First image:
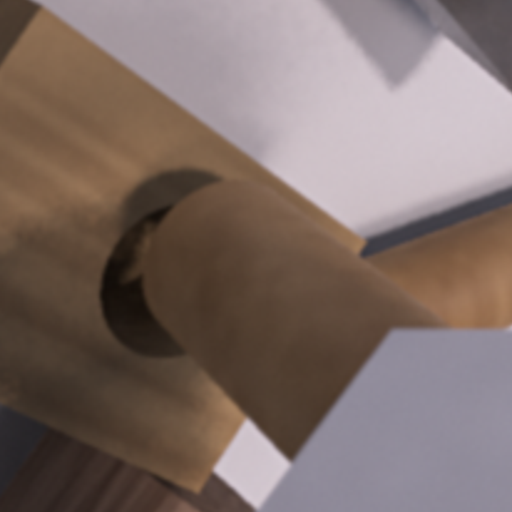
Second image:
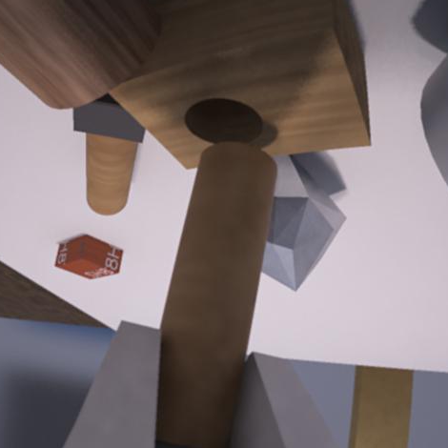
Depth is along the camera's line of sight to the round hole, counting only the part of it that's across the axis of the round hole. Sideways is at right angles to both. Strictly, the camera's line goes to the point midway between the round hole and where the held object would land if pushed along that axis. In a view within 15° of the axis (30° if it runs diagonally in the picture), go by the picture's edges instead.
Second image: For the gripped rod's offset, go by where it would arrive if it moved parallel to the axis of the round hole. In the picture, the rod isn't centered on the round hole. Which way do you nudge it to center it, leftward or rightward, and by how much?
Leftward, 4.3 mm

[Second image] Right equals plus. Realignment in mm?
-4.3 mm

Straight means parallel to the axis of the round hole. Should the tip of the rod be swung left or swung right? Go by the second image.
It should be swung left.

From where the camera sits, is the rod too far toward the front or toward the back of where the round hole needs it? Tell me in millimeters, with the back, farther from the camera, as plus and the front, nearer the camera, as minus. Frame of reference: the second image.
+3.1 mm

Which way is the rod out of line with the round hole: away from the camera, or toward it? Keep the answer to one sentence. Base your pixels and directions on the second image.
It is out of line away from the camera.

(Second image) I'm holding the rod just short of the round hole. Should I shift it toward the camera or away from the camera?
I should shift it toward the camera.
